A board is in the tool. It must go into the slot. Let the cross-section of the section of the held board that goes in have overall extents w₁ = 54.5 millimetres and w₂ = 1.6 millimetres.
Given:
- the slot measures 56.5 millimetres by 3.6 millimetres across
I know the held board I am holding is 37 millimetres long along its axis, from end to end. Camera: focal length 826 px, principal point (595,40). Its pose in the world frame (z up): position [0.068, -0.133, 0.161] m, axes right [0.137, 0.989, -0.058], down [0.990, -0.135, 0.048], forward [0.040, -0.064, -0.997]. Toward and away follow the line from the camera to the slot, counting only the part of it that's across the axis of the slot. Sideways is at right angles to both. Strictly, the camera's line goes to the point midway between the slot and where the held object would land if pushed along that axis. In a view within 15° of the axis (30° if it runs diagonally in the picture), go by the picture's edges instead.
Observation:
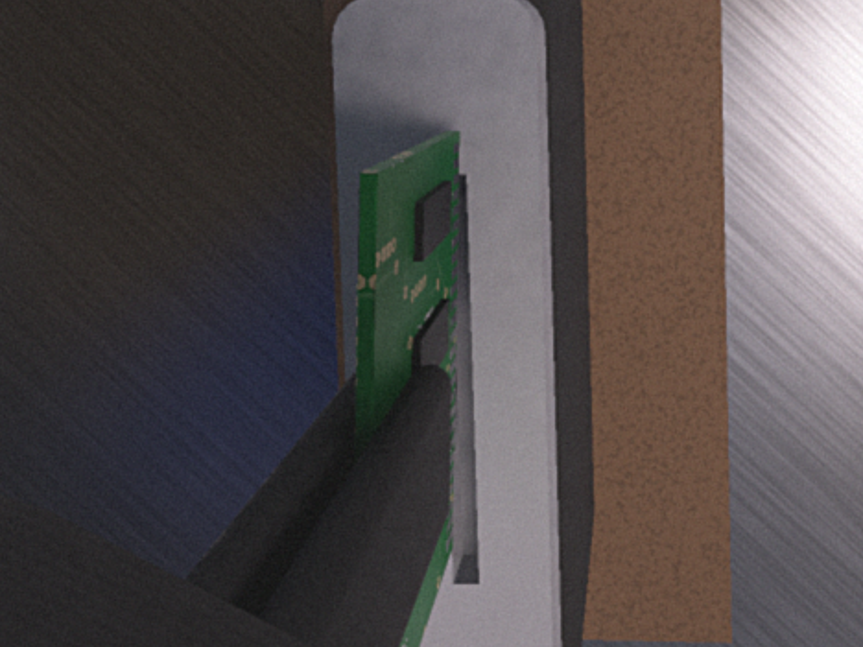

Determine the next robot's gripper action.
Swing the board's back end 4 degrees further from the camera, pivoting on its leading end. Turn it 2 degrees anticlockwise, as seen from its back end. Shift the board 4 mm to the right and 6 mm further from the camera. Then slide it straight in.
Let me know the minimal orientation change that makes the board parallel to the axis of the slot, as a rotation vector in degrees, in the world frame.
[2, 3, 0]
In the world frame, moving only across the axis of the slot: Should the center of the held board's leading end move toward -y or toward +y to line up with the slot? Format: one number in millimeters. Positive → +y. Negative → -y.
0
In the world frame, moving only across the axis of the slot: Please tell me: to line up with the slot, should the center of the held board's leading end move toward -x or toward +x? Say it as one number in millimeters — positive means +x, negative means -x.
7
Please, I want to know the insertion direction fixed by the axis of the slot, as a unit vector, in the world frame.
[0.00, 0.00, -1.00]
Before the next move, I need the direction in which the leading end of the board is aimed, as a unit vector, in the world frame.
[0.05, -0.04, -1.00]
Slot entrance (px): (459,381)
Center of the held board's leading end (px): (450,338)
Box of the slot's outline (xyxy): [439, 173, 479, 584]
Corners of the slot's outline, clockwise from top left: (439,174), (466,173), (479,584), (453,584)
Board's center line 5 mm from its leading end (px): (442,352)
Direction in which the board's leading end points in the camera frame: [0.03, 0.01, 1.00]
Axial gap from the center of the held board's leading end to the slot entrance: 3 mm
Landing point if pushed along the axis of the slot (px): (455,329)
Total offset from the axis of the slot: 7 mm
